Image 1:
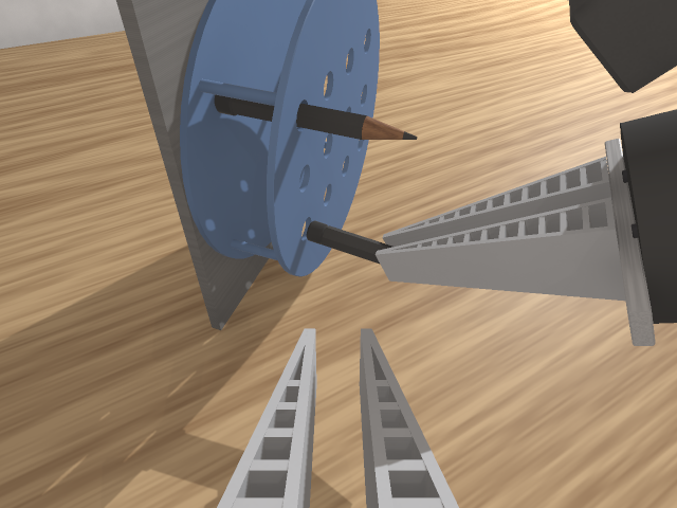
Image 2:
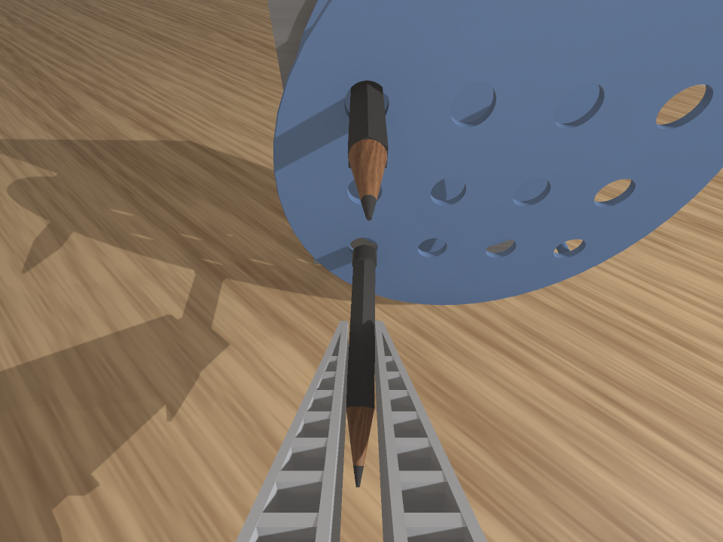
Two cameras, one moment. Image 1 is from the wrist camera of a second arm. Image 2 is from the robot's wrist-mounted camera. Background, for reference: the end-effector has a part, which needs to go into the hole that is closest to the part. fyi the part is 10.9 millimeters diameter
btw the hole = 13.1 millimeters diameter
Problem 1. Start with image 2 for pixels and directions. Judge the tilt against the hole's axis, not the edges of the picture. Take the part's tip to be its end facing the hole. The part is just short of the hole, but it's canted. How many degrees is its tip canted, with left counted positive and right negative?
-1.7°

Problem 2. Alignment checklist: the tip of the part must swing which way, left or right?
left

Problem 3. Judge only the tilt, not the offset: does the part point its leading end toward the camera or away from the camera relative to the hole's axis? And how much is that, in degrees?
Toward, 3.7°

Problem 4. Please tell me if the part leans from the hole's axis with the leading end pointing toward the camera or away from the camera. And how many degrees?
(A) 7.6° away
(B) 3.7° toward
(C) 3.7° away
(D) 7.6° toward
B
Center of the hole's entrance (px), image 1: [306, 229]
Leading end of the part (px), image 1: [309, 229]
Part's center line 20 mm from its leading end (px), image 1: [345, 241]
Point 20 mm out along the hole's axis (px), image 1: [343, 238]
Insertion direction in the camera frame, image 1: [-0.94, -0.25, 0.22]
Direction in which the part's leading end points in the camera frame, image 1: [-0.93, -0.31, 0.20]
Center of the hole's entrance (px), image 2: [363, 247]
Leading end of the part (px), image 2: [364, 250]
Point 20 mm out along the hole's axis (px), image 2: [363, 283]
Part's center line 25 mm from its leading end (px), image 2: [363, 299]
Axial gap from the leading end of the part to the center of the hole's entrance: 0.0015 m
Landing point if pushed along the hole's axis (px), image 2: [364, 248]
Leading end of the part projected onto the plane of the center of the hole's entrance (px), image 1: [307, 229]
